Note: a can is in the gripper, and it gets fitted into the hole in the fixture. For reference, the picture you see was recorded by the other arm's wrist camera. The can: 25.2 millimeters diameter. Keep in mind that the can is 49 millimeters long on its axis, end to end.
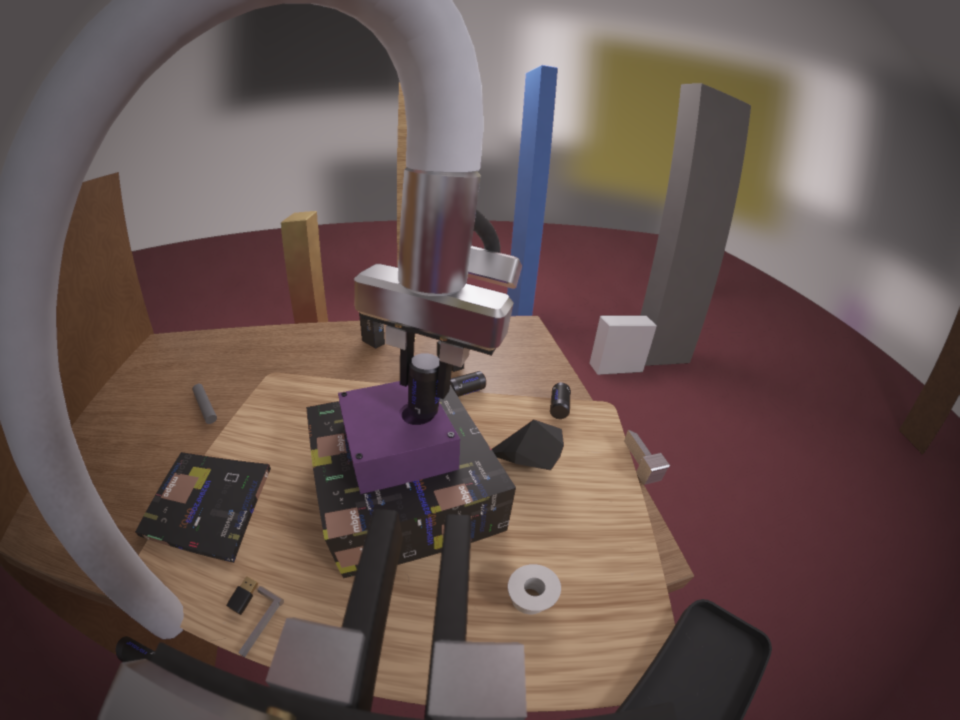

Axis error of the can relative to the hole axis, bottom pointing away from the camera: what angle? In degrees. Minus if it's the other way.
2.1

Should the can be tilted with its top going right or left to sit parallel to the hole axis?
Left

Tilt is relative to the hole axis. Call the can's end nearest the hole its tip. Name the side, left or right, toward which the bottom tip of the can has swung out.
left
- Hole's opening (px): (417, 412)
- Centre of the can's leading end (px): (422, 410)
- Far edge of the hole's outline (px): (416, 402)
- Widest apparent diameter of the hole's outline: 32 px
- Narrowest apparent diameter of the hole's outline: 20 px
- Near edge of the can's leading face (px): (423, 419)
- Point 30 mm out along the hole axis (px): (415, 383)
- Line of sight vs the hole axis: 50.1 degrees
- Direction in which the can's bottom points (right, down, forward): [-0.13, 0.83, 0.55]
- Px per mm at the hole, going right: 1.2
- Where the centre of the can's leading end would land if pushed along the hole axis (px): (423, 412)
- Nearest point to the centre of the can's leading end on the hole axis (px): (417, 410)
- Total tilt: 4.5 degrees
